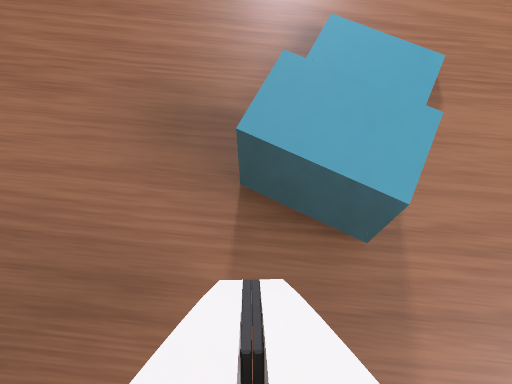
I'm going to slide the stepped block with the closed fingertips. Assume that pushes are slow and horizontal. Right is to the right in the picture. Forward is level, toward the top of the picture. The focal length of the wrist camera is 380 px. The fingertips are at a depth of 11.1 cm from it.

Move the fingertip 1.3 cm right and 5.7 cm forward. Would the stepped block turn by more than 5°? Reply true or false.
true
